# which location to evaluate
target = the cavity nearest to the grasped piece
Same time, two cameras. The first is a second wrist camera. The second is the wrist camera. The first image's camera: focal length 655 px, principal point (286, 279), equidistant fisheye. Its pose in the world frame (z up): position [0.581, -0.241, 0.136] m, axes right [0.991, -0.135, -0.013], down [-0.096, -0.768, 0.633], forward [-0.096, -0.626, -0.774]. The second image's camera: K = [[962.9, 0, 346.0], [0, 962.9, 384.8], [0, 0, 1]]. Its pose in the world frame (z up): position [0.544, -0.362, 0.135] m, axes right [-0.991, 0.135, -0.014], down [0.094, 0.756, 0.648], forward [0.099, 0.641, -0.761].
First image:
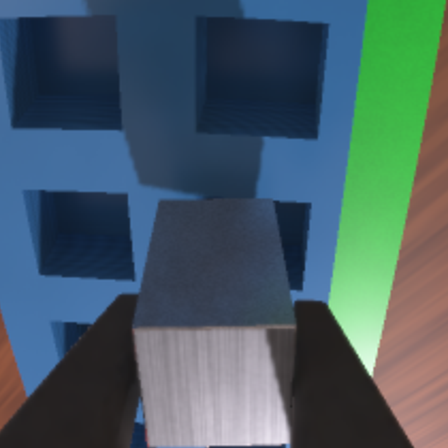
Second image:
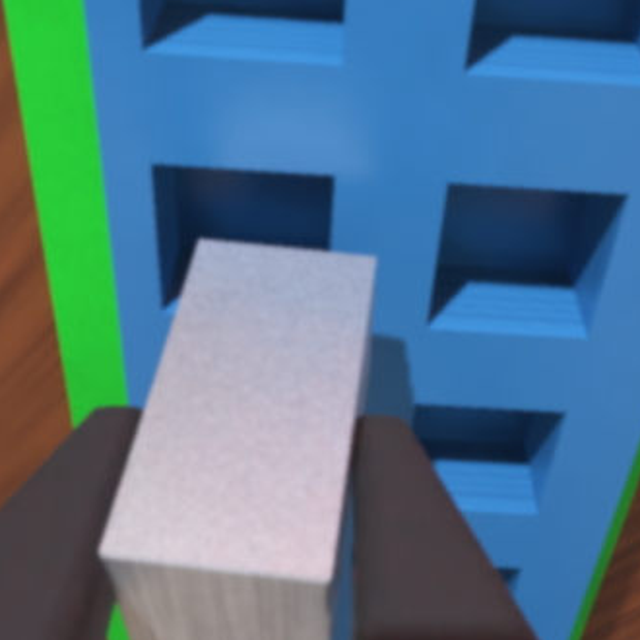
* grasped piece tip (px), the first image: (216, 249)
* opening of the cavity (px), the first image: (251, 246)
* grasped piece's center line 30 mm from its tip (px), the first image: (216, 358)
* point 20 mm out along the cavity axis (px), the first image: (244, 325)
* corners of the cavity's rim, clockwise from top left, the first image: (196, 196), (311, 203), (302, 291), (198, 284)
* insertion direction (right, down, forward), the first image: [0.01, -0.63, 0.77]
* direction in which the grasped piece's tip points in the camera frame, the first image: [-0.09, -0.49, 0.87]
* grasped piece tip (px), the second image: (289, 308)
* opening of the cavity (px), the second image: (243, 247)
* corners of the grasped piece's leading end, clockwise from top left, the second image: (200, 237), (376, 255), (368, 371), (214, 355)
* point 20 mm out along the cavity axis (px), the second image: (223, 362)
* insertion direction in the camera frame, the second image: [0.01, -0.65, 0.76]
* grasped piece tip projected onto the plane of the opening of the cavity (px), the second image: (292, 277)
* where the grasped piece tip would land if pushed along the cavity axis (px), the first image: (220, 227)
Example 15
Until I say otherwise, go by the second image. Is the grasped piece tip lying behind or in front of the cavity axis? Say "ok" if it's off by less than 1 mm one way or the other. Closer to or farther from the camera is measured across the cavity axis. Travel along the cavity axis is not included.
behind
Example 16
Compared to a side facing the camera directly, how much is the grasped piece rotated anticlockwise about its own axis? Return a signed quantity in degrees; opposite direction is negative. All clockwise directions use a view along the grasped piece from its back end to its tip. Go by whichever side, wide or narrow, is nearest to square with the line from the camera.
10
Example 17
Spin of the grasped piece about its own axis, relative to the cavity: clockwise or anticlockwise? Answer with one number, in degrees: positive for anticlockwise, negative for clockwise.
2
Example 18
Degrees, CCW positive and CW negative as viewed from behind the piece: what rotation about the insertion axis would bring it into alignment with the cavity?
-2°
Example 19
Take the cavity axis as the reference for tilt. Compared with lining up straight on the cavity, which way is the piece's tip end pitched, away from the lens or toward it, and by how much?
Toward the lens, 11°
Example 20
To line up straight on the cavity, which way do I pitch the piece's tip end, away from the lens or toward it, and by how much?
Away from the lens, 11°
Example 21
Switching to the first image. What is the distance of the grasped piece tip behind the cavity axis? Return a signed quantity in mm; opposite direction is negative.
-3.0
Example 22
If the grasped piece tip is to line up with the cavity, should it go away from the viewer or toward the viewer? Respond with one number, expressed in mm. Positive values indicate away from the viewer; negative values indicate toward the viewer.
3.0
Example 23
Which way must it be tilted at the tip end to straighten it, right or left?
right
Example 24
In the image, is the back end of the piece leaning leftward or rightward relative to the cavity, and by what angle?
Rightward, 4°
